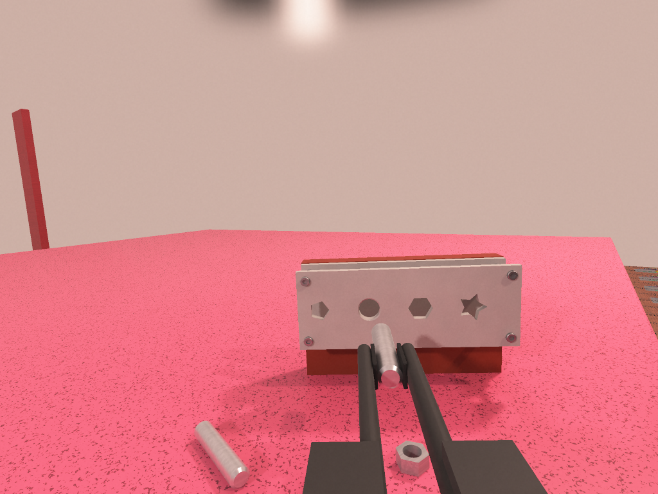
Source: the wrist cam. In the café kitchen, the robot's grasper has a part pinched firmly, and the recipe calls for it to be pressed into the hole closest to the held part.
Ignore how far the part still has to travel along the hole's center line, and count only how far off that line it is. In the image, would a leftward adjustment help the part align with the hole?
Yes
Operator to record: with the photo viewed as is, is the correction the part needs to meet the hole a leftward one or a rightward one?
Leftward
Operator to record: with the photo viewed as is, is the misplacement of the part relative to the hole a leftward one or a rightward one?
Rightward
